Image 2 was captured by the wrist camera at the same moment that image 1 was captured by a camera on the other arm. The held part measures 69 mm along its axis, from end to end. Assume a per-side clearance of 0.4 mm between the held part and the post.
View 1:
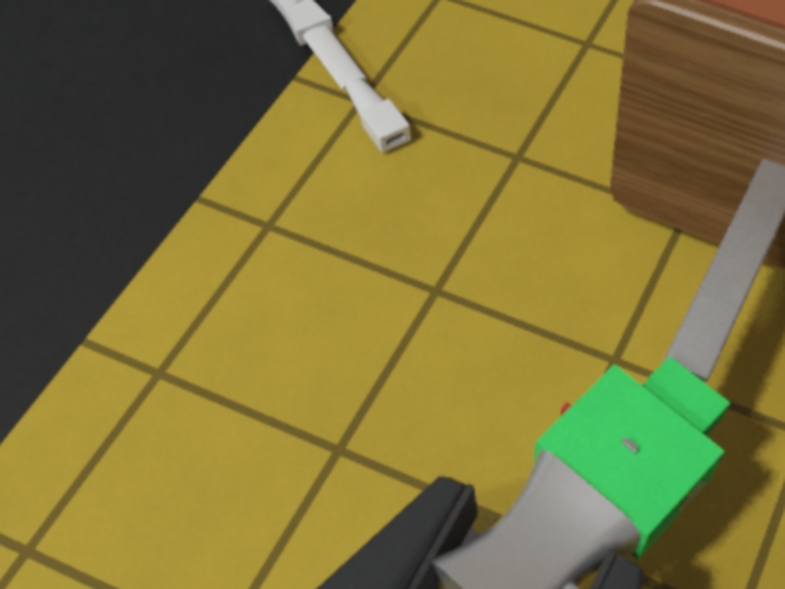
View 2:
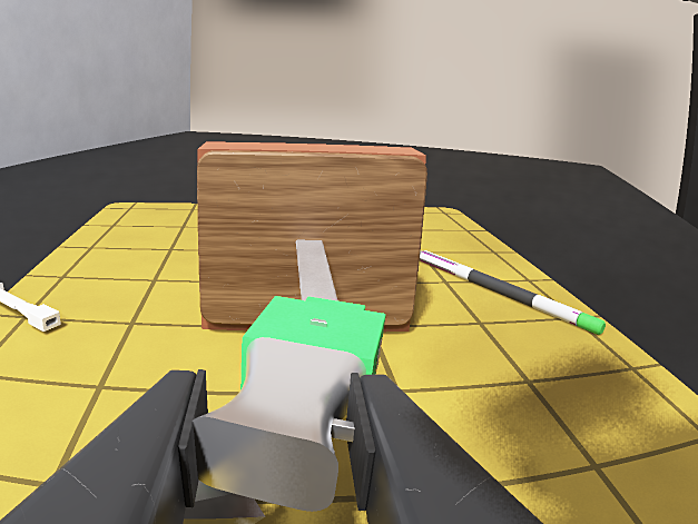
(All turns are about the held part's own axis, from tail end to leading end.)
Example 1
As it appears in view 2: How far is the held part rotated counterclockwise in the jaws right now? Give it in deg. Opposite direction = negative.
-2.2
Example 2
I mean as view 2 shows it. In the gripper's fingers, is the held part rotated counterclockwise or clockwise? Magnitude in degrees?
clockwise, 2.2 degrees
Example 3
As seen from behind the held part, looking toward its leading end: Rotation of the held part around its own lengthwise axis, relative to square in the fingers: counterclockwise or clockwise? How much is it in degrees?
clockwise, 2.2 degrees
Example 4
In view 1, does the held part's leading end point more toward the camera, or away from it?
away
